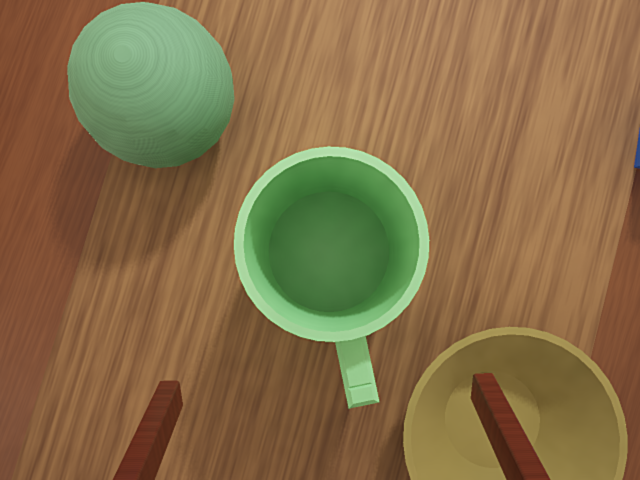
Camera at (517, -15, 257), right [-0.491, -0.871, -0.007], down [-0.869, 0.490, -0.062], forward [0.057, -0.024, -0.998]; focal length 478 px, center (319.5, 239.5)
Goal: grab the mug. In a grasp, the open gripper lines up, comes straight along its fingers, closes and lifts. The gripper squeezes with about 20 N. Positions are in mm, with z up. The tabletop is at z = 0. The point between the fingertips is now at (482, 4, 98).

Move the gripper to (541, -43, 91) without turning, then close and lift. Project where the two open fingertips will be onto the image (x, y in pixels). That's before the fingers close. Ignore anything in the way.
(225, 174) and (495, 167)

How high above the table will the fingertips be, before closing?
91 mm

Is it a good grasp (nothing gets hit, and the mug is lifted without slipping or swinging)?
No
